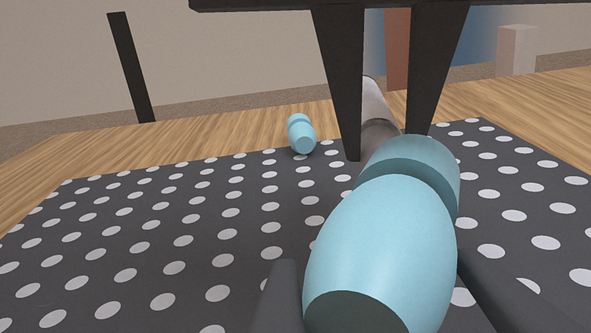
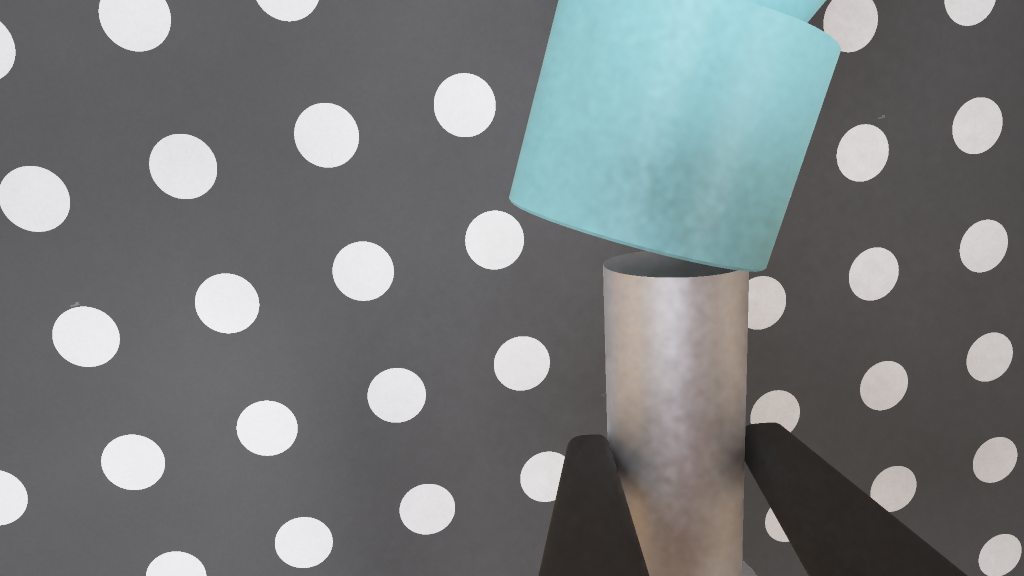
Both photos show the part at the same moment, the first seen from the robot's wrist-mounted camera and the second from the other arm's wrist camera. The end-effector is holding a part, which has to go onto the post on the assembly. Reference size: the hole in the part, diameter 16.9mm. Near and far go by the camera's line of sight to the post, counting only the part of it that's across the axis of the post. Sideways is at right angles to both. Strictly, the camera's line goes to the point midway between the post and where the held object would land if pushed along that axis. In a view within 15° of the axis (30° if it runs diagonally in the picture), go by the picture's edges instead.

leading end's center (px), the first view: (412, 176)
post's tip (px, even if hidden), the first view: (389, 186)
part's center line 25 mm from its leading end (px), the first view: (398, 215)
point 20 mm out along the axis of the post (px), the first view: (399, 218)
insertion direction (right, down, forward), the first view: [0.09, -0.39, 0.92]
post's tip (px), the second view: (674, 262)
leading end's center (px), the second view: (633, 232)
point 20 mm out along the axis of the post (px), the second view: (674, 73)
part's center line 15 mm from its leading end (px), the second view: (678, 82)
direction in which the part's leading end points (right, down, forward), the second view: [-0.24, 0.94, 0.22]
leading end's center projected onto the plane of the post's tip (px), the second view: (634, 275)
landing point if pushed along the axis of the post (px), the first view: (409, 170)
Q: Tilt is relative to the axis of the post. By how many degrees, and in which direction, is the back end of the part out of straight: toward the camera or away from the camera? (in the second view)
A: 4°, away from the camera
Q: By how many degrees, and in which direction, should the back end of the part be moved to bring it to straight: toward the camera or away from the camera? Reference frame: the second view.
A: 4°, toward the camera
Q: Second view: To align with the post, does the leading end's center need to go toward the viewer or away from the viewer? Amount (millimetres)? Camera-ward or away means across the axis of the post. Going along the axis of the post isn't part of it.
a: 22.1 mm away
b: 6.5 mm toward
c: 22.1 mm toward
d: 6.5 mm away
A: d
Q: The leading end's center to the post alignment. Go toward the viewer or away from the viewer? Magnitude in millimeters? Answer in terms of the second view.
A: 6.5 mm away
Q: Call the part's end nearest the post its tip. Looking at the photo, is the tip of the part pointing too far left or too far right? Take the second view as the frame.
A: It's pointing too far left.
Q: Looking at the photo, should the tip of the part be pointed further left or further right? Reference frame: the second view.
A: It should be pointed further right.
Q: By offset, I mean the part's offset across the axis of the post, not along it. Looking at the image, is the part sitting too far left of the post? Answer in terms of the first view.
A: No
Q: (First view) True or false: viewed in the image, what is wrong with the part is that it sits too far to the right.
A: True
